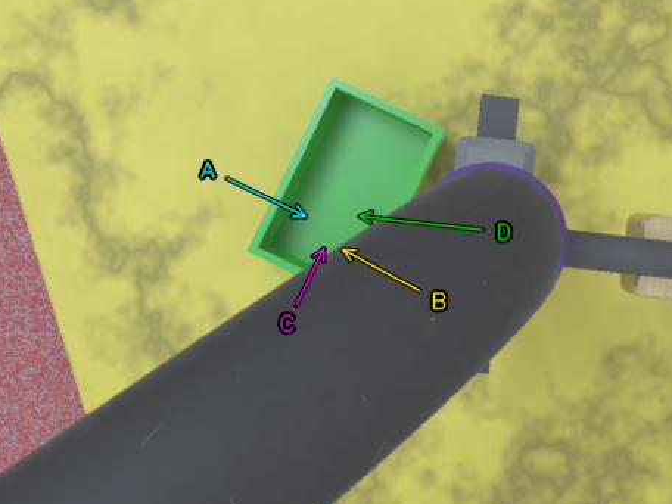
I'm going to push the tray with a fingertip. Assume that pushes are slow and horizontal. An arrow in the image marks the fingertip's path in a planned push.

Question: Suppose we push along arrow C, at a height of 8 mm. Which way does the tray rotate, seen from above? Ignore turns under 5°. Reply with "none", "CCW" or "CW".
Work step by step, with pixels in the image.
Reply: The push goes from [296, 305] to [323, 248].
In the image, it goes mostly up.
The center of mass is at [350, 190].
The push's line passes through the center of mass.
Pushing up, through the center of mass, slides it with almost no turn.
Answer: none
